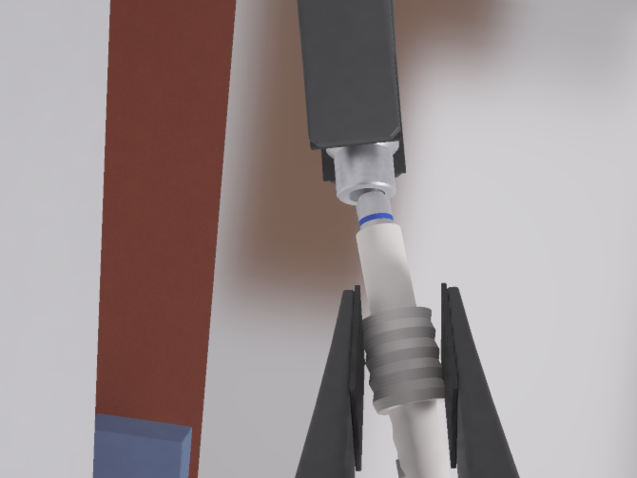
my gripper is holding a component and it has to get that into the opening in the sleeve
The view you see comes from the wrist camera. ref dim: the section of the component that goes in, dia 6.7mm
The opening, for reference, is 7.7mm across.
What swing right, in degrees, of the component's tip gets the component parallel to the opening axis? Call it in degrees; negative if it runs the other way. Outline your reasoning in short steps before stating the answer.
Tip at (371, 196)
50 mm back along its center line: (420, 449)
If it were straight, that would be at (392, 453)
The difference has a component of 28.0 px right
At about 5.52 px/mm, that's 28.0 / 5.52 = 5.1 mm
Its tail end leans asin(5.1 / 50) = 6° that way, so its tip points left
Answer: 6
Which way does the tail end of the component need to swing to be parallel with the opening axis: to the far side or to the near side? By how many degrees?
1° to the far side
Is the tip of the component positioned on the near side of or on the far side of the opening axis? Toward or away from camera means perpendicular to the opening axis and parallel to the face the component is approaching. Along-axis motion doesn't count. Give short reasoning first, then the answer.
Tip at (371, 196), opening at (366, 195)
Gap along the axis ≈ 2.3 mm
Pushed straight in, it lands at (370, 186)
Its miss has a component of 8.9 px to the near side
Scale that way ≈ 1.91 px/mm
Offset = 8.9 / 1.91 = 4.7 mm
Answer: near side
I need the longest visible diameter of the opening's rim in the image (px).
38
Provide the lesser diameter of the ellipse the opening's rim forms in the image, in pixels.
14
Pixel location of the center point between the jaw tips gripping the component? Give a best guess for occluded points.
(401, 322)
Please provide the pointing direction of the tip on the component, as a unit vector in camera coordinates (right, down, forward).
[-0.19, -0.95, 0.26]
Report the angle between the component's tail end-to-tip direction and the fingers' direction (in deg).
40
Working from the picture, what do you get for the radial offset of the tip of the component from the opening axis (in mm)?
4.7
